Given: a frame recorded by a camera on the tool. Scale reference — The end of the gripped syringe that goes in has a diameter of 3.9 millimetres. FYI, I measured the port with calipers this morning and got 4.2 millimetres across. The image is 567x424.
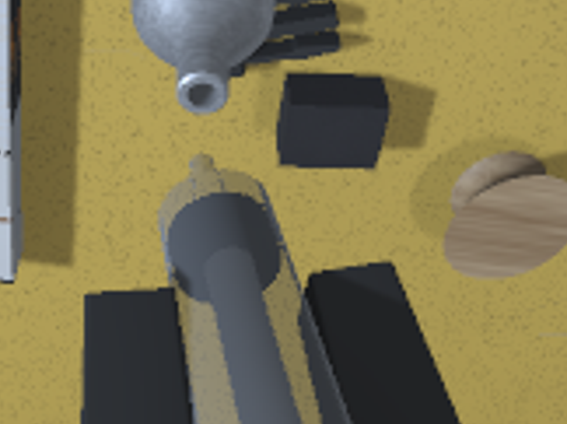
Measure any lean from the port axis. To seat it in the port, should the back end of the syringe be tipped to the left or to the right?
left

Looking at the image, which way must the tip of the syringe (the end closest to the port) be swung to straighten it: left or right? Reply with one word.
right

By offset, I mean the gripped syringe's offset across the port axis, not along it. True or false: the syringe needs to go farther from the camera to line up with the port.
False

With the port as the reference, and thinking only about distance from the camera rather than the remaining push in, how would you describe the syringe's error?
Further from the camera than the target

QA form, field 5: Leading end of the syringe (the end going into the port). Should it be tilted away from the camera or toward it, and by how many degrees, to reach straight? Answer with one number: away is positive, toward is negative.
-7.0°

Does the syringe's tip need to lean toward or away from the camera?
It needs to lean toward the camera.

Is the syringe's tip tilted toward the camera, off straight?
No.
